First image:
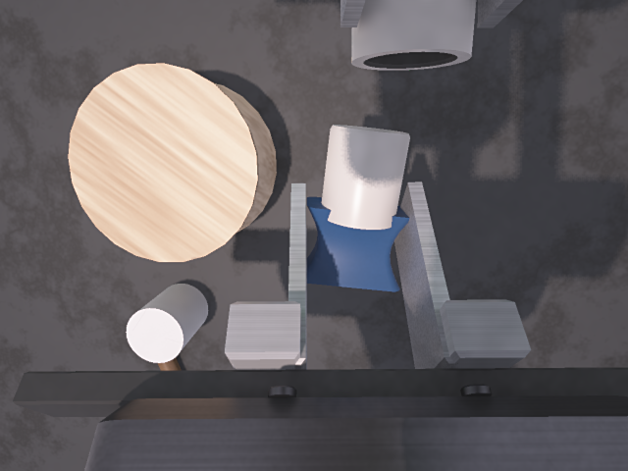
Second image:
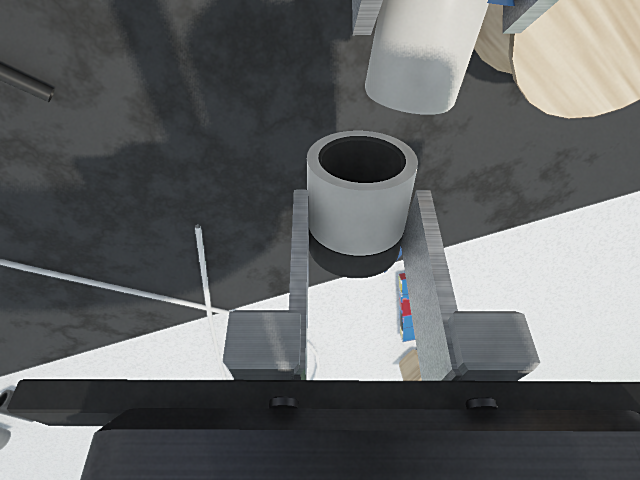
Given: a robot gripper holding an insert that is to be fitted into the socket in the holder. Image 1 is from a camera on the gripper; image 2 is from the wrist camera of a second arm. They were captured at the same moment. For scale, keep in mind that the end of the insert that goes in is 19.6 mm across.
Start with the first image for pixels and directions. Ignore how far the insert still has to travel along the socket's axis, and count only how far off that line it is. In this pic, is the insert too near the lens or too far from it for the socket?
Too near

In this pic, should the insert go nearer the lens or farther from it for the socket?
Farther

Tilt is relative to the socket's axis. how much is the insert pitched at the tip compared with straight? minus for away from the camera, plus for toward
+2.5°

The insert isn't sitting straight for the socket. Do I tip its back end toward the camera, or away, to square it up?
Toward

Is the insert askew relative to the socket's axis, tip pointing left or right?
right
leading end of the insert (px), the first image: (370, 129)
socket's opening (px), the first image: (409, 61)
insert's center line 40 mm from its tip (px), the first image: (348, 276)
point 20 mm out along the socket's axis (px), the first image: (404, 147)
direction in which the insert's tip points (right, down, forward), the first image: [0.10, -0.94, -0.31]
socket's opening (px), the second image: (361, 157)
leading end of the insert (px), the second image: (408, 97)
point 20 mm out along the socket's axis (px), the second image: (369, 75)
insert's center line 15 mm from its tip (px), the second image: (428, 20)
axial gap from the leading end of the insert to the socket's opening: 15.5 mm
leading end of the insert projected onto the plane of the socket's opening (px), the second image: (397, 158)
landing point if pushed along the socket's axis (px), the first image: (372, 61)
